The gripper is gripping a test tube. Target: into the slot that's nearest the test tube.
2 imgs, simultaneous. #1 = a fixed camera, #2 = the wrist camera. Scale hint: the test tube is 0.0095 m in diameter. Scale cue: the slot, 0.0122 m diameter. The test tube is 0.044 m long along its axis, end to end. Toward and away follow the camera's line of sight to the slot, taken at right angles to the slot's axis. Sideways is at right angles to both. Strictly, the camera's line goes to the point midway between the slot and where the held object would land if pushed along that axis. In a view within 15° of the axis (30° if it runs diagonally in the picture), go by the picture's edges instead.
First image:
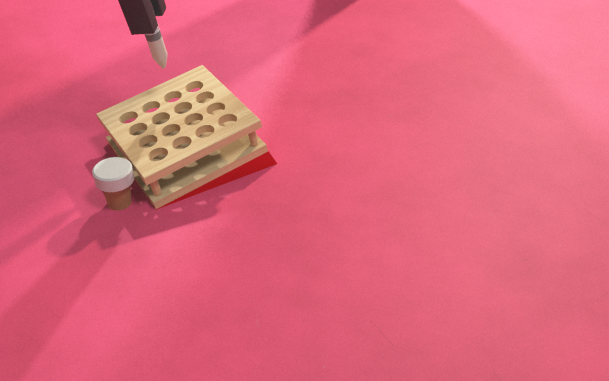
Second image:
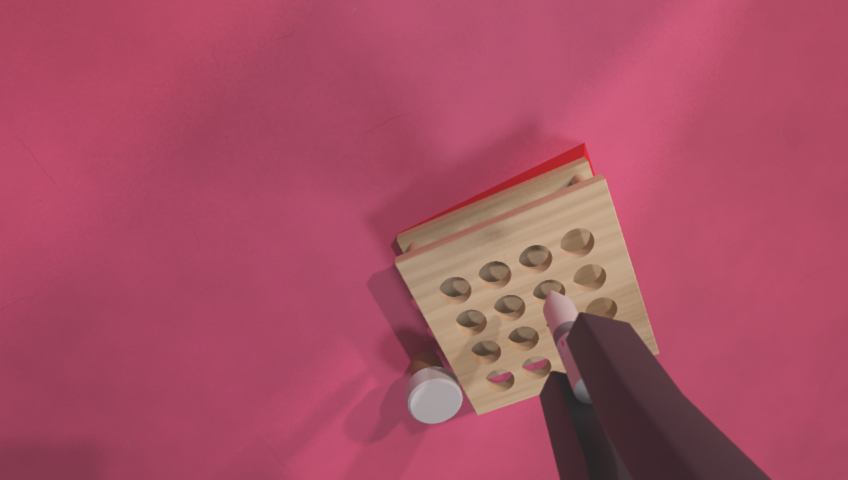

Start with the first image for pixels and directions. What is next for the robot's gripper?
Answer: It's lined up and straight, so push it straight in.
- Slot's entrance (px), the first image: (172, 96)
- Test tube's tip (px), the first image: (163, 67)
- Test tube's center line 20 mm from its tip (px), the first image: (154, 40)
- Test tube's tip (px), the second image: (551, 293)
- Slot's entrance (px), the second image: (535, 259)
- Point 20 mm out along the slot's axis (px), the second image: (548, 288)
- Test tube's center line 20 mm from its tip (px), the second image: (568, 331)
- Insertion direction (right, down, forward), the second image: [-0.02, -0.44, 0.90]
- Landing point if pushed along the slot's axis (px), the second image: (536, 260)
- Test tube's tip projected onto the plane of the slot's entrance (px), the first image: (173, 96)

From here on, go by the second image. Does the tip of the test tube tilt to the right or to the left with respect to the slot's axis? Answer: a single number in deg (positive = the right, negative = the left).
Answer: 0
